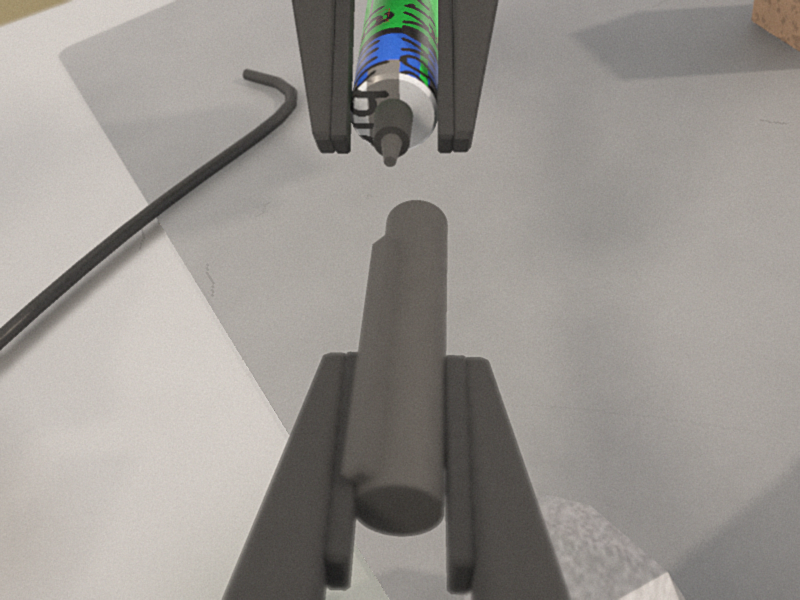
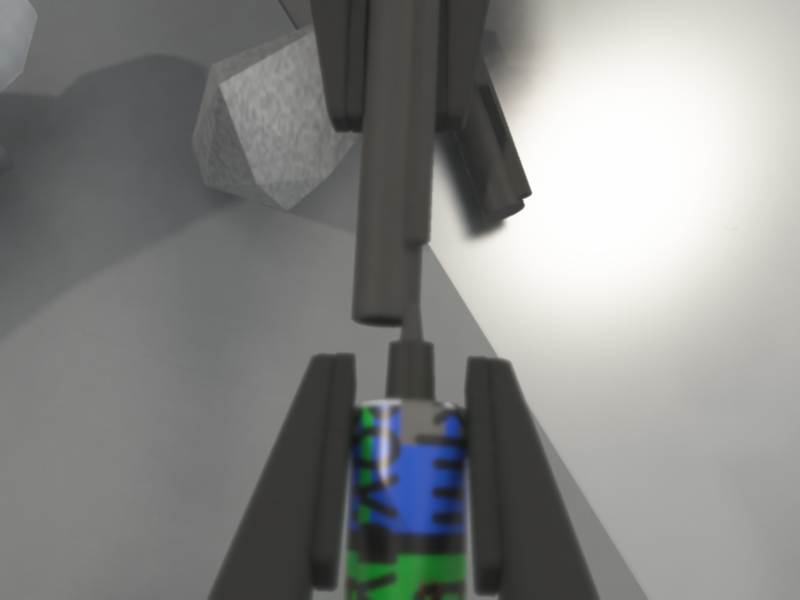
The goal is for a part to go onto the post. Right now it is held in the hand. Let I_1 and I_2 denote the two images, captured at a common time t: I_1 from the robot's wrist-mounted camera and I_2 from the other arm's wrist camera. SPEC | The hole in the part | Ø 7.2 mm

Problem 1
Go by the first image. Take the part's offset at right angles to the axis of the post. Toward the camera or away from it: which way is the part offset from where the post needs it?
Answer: Away
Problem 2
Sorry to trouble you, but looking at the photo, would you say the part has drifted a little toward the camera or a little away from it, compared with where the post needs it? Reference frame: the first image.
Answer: away
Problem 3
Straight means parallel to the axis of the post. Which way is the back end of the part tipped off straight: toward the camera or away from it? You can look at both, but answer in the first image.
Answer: The back end is tipped toward the camera.
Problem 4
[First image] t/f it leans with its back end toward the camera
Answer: true
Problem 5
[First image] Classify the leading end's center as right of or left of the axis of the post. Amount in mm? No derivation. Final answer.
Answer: Right, 4.5 mm
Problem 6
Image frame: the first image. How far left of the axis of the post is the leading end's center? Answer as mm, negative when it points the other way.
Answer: -4.5
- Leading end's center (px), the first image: [416, 224]
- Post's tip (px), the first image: [390, 161]
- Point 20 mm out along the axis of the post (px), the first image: [382, 252]
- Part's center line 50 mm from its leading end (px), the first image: [398, 510]
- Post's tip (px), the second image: [412, 304]
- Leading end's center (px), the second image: [385, 321]
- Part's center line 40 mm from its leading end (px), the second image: [398, 58]
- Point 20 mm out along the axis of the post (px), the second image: [416, 155]
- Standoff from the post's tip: 0.3 mm
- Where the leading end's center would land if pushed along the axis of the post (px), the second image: [385, 323]
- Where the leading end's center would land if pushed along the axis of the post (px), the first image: [417, 223]
